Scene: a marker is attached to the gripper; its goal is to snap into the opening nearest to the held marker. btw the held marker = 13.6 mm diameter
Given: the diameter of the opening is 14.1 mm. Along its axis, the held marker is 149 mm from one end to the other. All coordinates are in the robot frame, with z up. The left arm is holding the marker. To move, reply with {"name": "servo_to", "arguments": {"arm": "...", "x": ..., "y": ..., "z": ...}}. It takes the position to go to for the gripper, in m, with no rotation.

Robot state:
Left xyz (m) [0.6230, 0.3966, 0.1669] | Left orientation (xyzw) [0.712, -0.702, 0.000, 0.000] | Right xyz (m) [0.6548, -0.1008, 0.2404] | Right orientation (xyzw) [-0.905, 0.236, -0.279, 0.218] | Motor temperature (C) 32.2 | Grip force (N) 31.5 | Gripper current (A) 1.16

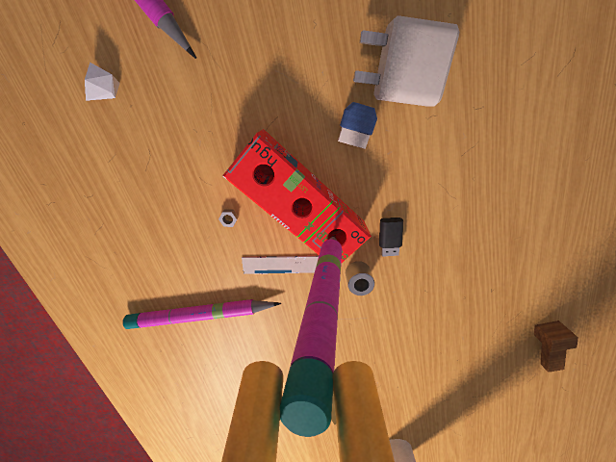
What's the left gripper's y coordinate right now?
0.3966 m
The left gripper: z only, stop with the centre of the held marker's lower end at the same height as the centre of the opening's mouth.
{"name": "servo_to", "arguments": {"arm": "left", "x": 0.6230, "y": 0.3966, "z": 0.1653}}
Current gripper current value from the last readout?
1.16 A
